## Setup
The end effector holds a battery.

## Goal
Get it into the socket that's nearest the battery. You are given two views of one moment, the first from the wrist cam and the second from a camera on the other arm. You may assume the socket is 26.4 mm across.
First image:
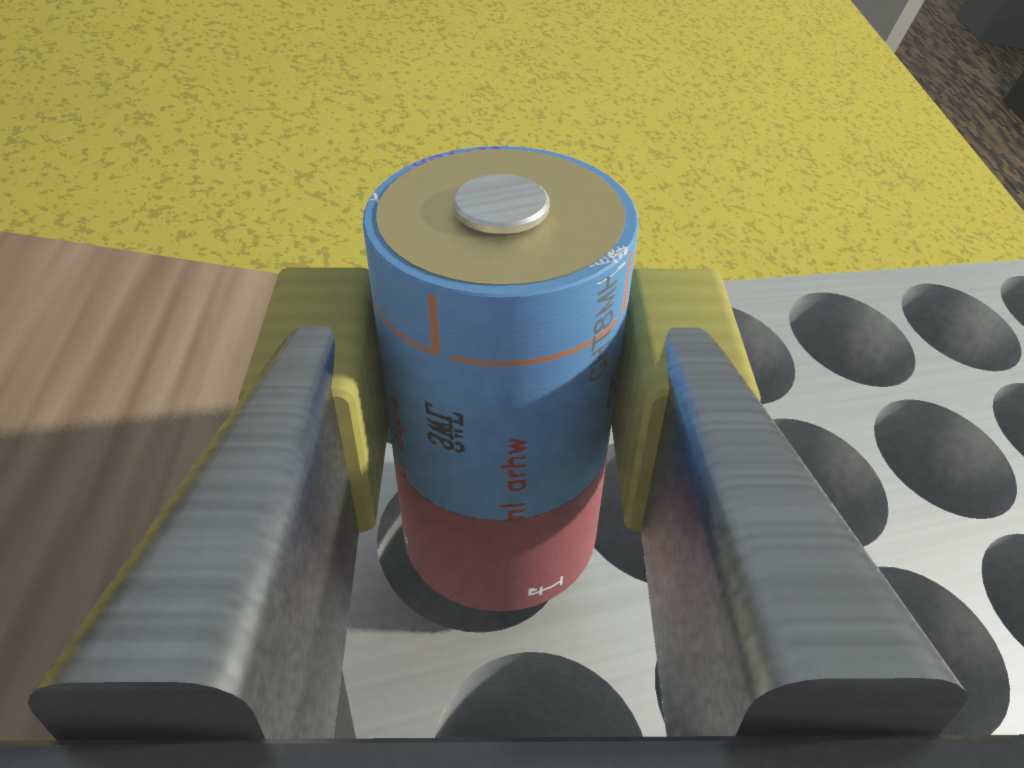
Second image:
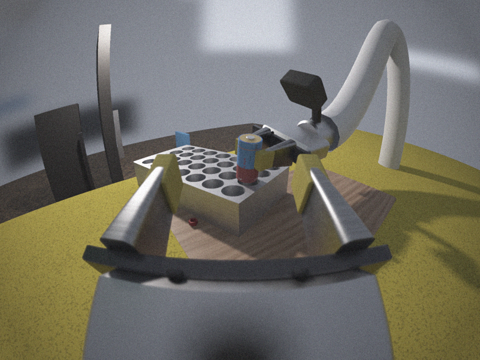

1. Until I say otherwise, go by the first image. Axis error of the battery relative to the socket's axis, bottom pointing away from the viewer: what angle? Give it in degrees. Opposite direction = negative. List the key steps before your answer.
If it were straight, the battery would be seen about 34° from end-on
It's seen about 36° from end-on
Its top leans 36 - 34 = 2° away from the viewer, so its bottom points toward the viewer
=> -2
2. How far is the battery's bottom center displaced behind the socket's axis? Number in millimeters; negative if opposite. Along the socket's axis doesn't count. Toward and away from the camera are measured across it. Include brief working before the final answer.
The first image: bottom at [500, 527], socket at [472, 543]
The second image: bottom at [246, 176], socket at [248, 181]
Let g be the gap along the axis, d the offset away from the first image's camera, and s the offset to the right in the first image
s ≈ 2.9 mm
In the first image it looks 3.1 mm out along the axis: 0.54 g + 0.84 d - 0.02 s = 3.1
In the second image it looks 5.1 mm out along the axis: 0.91 g - 0.17 d + 0.38 s = 5.1
Solving: g = 4.5 mm, d = 0.8 mm
=> 0.8
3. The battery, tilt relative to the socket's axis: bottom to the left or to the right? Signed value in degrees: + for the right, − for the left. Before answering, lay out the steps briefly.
Bottom at [500, 527]
50 mm back along its center line: [500, 209]
If it were straight, that would be at [605, 239]
The difference has a component of 109.3 px to the left
At about 10.69 px/mm, that's 109.3 / 10.69 = 10.2 mm
Its top leans asin(10.2 / 50) = 12° that way, so its bottom points to the right
=> 12
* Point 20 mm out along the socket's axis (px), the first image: [500, 457]
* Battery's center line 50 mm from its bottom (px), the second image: [250, 138]
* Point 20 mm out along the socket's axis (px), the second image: [248, 165]
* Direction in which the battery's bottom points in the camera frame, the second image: [-0.06, 0.81, 0.58]
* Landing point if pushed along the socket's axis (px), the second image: [246, 180]
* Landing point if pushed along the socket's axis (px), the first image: [493, 545]
